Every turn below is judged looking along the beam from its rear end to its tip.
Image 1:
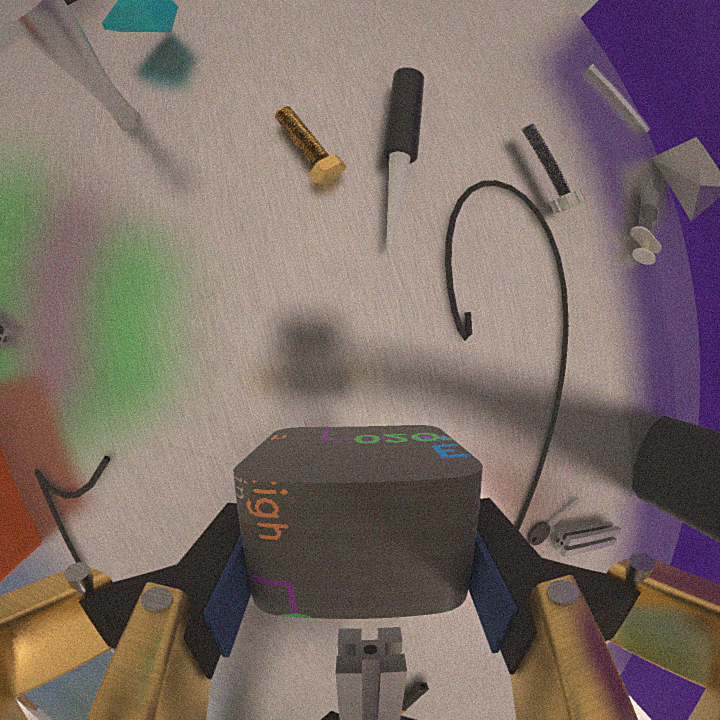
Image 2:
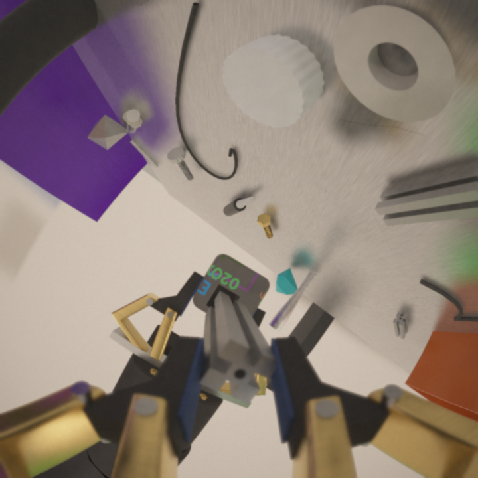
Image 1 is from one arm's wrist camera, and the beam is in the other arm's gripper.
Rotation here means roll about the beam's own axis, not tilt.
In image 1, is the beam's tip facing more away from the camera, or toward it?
Toward
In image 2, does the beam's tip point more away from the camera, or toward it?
Away
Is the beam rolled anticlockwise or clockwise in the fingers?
Clockwise
